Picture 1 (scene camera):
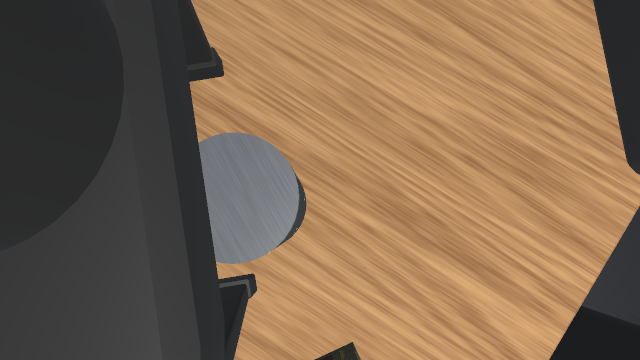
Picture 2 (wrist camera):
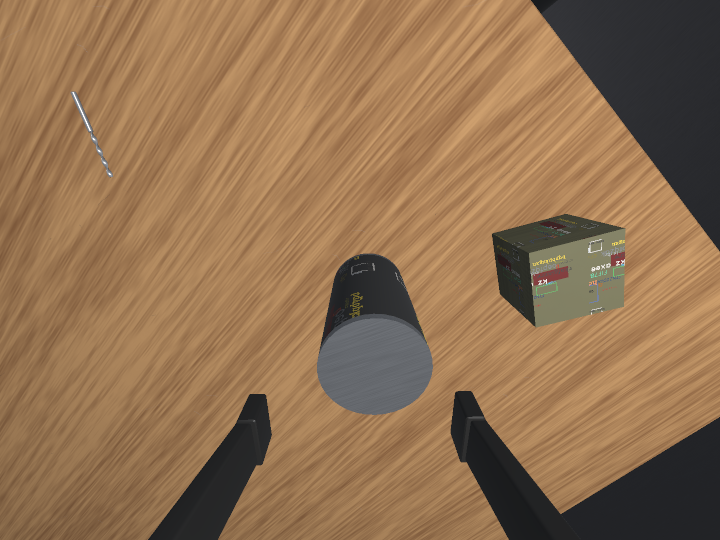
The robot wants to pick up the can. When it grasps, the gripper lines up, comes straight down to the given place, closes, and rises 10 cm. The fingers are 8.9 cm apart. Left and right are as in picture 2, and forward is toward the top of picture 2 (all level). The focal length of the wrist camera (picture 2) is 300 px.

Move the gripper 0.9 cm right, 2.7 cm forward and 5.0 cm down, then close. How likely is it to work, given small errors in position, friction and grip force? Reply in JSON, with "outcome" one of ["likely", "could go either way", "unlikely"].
{"outcome": "could go either way"}

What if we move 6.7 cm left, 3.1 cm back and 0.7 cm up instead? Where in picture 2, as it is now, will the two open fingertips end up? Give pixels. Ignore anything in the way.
(135, 475) and (315, 472)

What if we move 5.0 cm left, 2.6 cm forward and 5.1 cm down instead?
(206, 316) and (350, 314)

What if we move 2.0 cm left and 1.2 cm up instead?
(217, 435) and (415, 433)

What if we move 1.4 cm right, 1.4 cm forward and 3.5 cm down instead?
(307, 348) and (461, 346)

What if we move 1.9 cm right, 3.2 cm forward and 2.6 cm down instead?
(311, 329) and (479, 327)

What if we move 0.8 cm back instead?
(270, 426) and (450, 424)

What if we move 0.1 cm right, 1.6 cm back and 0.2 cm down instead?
(276, 436) and (450, 434)
